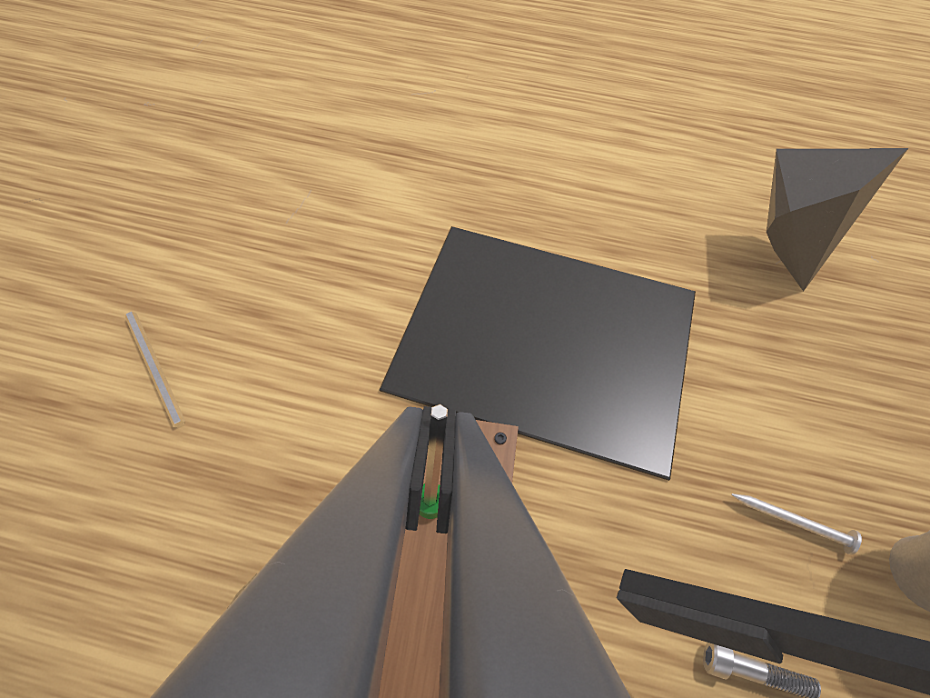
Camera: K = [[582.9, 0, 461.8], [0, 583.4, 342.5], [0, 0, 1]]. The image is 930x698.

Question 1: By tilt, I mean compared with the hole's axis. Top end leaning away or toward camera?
away
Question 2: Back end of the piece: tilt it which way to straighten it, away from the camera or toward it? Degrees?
Toward the camera, 5°
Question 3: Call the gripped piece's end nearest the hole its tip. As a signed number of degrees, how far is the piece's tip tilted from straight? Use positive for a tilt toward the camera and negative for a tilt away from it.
+5°
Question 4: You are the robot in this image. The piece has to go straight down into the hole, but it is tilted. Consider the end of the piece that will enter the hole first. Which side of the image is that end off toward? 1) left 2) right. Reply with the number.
1
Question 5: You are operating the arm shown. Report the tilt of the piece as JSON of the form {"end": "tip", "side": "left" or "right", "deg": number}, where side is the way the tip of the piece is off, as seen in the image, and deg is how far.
{"end": "tip", "side": "left", "deg": 3}
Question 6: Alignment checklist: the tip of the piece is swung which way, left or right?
left
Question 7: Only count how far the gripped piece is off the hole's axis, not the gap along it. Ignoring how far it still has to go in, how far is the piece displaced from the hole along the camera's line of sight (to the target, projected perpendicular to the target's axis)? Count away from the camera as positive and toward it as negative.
-0.7 mm
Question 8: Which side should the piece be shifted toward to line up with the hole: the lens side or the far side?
the far side
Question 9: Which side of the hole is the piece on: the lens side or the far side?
the lens side
